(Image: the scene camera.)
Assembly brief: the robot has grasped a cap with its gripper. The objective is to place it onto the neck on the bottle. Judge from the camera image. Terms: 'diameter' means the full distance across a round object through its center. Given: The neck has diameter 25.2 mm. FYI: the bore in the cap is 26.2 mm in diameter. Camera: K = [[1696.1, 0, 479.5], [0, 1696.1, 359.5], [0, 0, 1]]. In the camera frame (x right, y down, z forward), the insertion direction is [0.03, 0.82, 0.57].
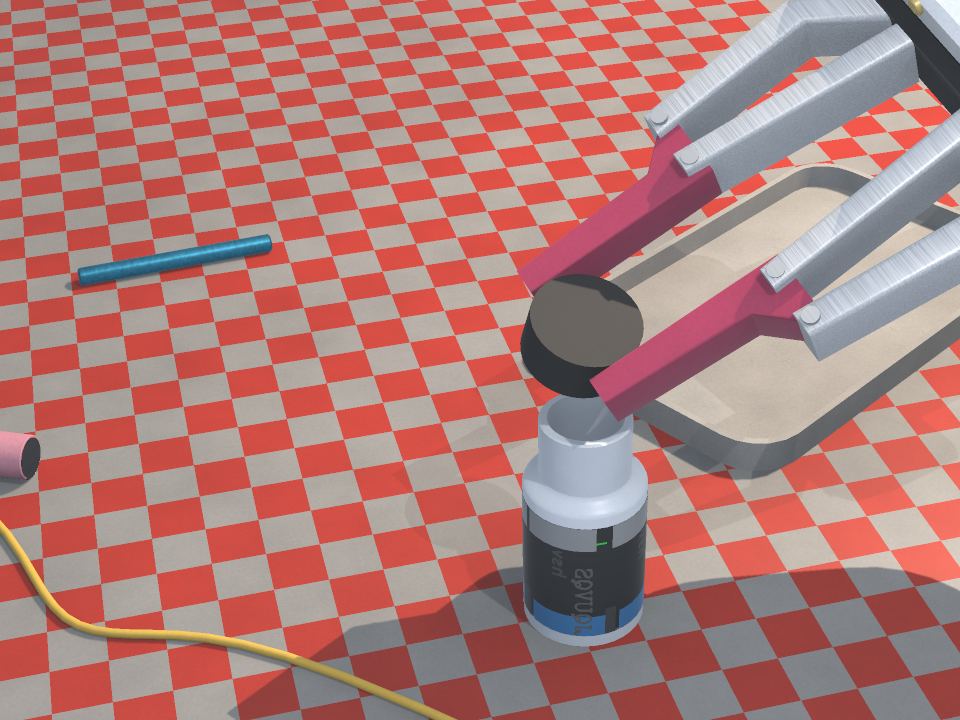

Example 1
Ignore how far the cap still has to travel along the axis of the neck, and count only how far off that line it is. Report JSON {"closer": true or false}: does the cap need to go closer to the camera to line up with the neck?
{"closer": true}
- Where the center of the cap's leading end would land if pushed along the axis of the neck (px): (575, 405)
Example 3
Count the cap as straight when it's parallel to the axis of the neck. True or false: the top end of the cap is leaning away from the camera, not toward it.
False
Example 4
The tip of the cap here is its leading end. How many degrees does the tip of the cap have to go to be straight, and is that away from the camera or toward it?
19°, toward the camera
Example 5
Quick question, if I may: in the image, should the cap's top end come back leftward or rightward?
It should come back 12° leftward.
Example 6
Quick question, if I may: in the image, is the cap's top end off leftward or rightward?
It is off 12° rightward.
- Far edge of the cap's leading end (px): (579, 308)
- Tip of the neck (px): (585, 417)
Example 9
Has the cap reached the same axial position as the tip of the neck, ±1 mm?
No
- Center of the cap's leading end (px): (575, 352)
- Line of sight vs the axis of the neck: 53°
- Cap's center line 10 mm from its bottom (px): (583, 329)
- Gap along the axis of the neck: 17.3 mm
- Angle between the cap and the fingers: 59°
